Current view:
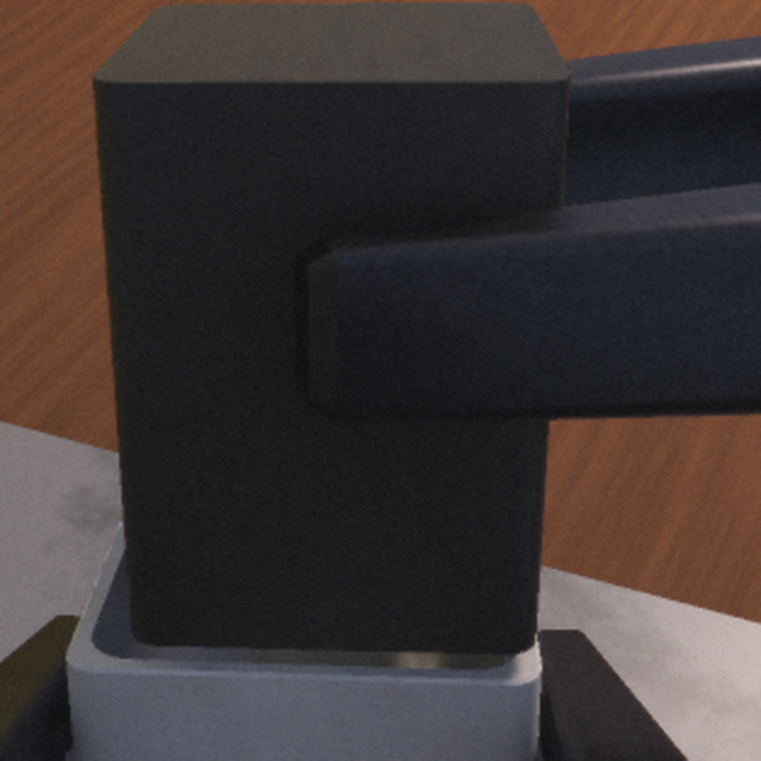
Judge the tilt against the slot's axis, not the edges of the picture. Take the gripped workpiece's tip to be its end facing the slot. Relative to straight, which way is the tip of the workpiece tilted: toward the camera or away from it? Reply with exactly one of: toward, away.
away
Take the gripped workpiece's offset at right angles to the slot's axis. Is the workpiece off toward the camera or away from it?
toward
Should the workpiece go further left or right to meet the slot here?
left
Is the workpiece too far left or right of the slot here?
right
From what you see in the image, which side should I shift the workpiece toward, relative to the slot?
The left
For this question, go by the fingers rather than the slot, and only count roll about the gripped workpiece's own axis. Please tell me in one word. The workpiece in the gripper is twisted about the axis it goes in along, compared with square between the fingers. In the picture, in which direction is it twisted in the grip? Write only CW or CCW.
CW
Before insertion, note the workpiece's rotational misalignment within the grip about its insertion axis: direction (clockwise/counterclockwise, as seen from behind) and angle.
Clockwise, 19°
